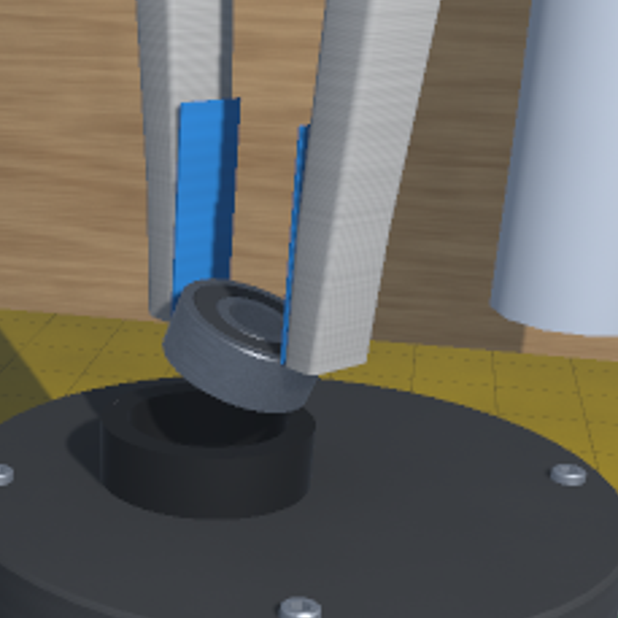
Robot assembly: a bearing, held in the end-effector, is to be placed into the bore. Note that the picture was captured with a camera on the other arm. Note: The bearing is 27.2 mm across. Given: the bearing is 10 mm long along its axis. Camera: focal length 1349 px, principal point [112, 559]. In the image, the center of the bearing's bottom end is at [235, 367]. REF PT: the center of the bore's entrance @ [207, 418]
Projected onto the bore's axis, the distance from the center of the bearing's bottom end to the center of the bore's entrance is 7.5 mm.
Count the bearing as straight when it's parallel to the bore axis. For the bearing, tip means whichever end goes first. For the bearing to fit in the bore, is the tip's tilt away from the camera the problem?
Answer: Yes
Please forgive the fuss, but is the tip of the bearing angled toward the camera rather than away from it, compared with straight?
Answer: No
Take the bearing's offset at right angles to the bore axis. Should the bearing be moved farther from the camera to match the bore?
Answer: No
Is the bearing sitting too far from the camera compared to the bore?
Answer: Yes
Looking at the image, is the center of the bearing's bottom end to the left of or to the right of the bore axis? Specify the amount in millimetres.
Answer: right, 4 mm
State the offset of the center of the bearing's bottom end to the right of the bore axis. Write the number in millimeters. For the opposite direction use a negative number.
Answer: +4
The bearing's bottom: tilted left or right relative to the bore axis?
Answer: left
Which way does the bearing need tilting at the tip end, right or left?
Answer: Right
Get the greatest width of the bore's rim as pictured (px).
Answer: 160 px
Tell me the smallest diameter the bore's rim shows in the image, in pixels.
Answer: 55 px
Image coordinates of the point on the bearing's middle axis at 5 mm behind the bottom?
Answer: [246, 343]
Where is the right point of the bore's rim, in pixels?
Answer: [288, 422]
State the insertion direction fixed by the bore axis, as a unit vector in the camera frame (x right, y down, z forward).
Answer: [-0.02, 0.90, 0.44]
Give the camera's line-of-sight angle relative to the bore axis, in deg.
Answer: 70°
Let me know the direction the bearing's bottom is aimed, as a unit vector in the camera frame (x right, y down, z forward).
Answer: [-0.31, 0.76, 0.57]
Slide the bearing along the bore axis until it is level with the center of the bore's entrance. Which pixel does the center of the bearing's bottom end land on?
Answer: [233, 408]
